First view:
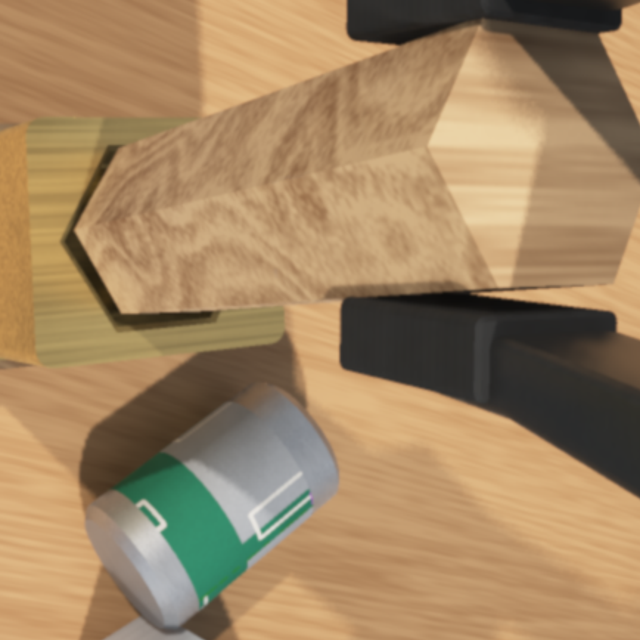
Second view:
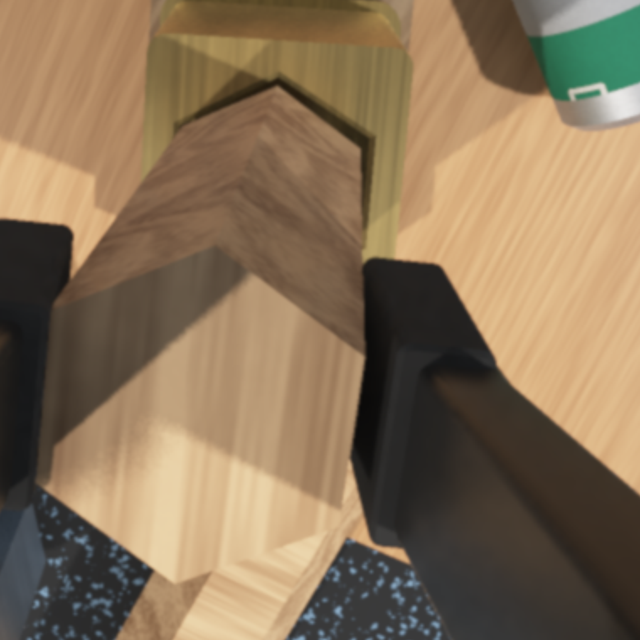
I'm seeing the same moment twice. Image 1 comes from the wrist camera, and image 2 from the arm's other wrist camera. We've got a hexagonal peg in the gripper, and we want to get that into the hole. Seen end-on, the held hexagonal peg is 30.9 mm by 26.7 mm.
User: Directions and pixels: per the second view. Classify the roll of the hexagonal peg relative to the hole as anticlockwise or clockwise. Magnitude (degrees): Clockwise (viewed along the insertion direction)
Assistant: clockwise, 3°
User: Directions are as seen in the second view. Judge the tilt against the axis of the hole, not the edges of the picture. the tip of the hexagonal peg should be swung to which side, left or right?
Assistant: left
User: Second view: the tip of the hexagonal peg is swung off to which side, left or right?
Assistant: right
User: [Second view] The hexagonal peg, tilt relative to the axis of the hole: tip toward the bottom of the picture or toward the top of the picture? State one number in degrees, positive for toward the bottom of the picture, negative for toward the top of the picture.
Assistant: 1
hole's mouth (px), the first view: [162, 235]
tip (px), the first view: [164, 230]
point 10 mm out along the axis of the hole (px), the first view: [187, 234]
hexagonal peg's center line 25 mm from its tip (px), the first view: [234, 216]
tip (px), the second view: [264, 187]
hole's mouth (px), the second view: [270, 185]
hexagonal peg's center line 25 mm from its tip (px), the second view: [252, 226]
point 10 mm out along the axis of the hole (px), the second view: [270, 202]
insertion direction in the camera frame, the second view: [0.06, -0.26, 0.96]
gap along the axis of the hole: 1 mm
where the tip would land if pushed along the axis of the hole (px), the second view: [264, 185]
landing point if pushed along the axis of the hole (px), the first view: [162, 230]
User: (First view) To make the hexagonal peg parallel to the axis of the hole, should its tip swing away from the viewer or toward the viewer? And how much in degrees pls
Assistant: away, 1°
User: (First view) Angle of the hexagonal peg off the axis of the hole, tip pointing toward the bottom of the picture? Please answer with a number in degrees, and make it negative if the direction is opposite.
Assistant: 3
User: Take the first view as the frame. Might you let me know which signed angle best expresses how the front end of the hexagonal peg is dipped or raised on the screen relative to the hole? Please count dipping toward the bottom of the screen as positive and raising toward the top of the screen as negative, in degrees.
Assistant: +3°
